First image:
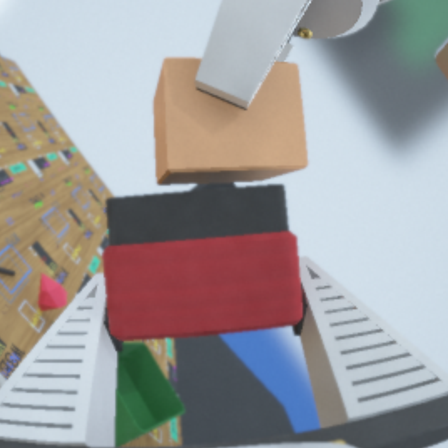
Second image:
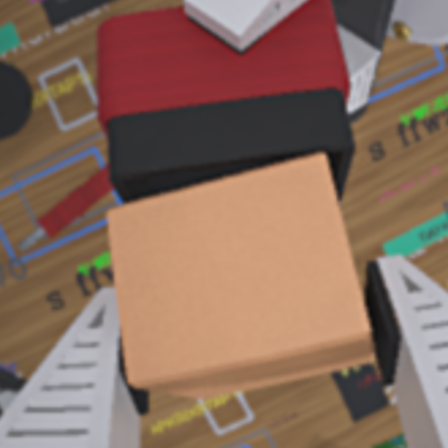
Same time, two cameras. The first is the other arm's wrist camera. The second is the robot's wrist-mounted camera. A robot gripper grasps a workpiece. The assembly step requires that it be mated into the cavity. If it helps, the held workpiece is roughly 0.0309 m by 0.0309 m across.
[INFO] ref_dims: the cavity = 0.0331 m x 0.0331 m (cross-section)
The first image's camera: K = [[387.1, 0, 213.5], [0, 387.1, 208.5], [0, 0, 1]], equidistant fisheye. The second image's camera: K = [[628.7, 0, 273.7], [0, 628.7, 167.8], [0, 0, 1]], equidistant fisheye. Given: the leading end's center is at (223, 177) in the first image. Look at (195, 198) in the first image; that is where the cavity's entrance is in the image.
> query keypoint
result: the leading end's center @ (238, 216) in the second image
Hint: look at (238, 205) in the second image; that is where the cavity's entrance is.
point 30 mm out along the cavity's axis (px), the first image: (186, 83)
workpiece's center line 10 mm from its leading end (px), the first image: (221, 138)
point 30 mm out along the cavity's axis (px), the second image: (263, 382)
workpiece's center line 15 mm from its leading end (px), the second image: (256, 308)
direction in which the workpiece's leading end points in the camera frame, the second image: [-0.20, -0.88, 0.42]
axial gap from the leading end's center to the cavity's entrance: 4.6 mm
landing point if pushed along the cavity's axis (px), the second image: (234, 189)
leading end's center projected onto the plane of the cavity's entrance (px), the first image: (225, 196)

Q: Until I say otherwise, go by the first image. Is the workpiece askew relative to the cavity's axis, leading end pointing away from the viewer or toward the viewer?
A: away

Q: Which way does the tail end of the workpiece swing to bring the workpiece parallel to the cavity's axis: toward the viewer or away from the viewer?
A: away

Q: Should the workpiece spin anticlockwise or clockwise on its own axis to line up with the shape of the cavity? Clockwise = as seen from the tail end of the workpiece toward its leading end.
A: clockwise

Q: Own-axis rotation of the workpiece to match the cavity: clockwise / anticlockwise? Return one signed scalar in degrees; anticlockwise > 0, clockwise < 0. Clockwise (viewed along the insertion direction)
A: -10

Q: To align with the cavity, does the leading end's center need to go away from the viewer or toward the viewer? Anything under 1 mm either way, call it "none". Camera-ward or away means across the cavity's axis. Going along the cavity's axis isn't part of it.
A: none

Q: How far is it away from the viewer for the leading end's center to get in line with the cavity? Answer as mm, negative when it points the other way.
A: -0.5

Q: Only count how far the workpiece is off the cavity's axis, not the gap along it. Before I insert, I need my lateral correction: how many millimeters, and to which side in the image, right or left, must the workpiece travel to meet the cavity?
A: 7.3 mm, left

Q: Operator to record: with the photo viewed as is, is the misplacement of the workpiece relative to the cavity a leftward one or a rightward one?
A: Rightward

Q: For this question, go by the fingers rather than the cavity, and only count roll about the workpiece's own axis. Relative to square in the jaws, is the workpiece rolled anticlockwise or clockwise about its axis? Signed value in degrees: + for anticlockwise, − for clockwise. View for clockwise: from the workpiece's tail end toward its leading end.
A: 11

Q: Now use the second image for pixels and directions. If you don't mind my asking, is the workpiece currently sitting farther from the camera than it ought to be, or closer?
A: closer

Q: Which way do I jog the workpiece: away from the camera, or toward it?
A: away

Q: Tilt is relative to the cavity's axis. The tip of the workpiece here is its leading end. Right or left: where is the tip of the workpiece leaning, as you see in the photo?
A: left
